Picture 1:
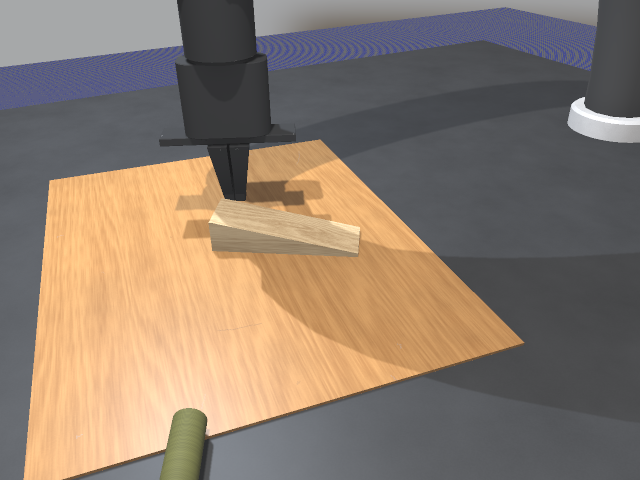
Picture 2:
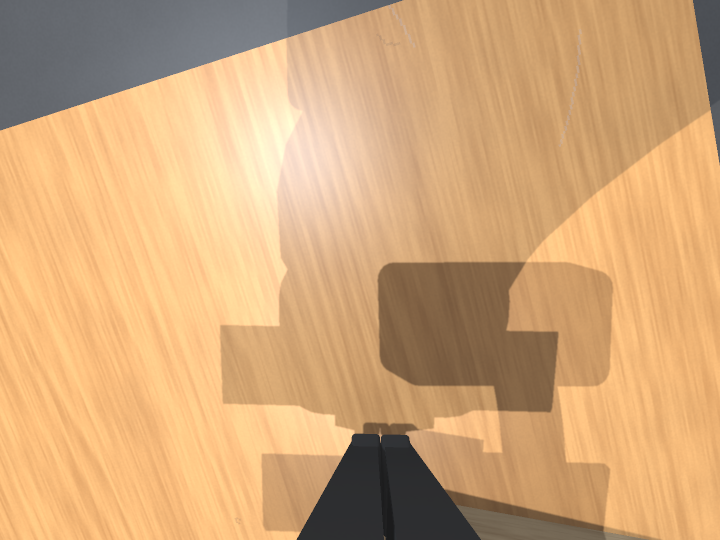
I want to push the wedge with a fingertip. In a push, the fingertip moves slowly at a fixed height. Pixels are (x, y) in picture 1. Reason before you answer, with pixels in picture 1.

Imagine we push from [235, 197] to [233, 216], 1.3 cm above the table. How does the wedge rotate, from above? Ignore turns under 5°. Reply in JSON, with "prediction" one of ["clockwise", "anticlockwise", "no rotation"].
Center of mass: [269, 230]
Looking along the push, its line passes 2.7 cm right of the center of mass.
Pushing on the right turns it counterclockwise.
Answer: {"prediction": "anticlockwise"}
